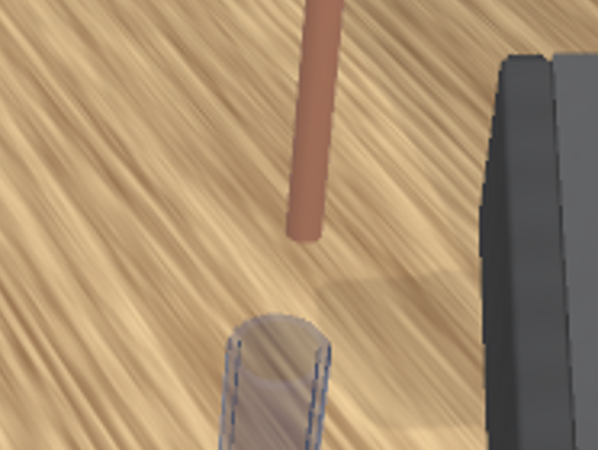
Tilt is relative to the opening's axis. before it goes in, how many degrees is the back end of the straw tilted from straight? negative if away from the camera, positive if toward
-11°
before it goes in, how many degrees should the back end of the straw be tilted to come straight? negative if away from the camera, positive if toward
+11°
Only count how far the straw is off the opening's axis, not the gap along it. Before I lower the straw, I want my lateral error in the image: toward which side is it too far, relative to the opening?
The right.
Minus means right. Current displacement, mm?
-1.7 mm
